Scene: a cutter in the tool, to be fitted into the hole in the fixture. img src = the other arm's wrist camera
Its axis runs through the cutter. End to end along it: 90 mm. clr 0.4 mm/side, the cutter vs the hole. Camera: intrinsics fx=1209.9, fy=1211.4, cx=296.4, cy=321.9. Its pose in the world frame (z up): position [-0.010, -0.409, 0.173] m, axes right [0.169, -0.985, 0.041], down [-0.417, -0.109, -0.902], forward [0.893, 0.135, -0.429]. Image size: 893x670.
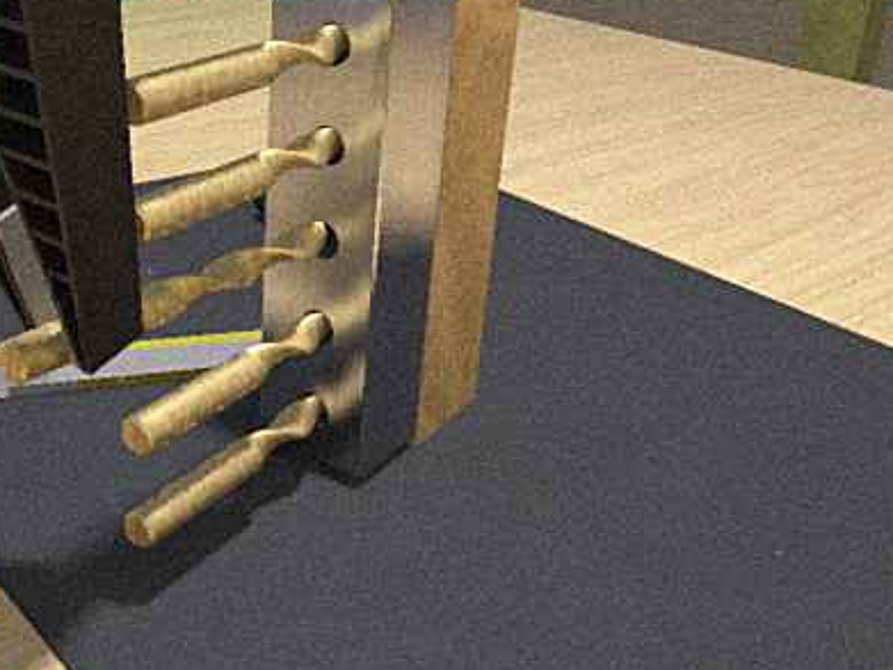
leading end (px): (318, 237)
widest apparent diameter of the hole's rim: 40 px
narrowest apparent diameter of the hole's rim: 31 px
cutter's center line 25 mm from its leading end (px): (246, 267)
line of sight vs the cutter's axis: 44.6 degrees
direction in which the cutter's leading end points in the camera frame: [0.66, -0.31, 0.68]
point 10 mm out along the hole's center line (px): (298, 252)
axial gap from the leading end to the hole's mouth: 1 mm
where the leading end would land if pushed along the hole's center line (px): (321, 236)
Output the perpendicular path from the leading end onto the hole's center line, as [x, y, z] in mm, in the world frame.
[-0.1, -0.2, -1.0]
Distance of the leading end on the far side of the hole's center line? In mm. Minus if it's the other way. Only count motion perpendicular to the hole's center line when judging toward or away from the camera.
0
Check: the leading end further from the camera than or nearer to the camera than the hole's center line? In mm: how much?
0 mm
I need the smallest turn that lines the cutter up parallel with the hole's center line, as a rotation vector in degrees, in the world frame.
[0, 1, 7]
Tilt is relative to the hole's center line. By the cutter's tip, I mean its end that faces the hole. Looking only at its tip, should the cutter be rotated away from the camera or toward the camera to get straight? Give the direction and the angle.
Away from the camera, 5.9°
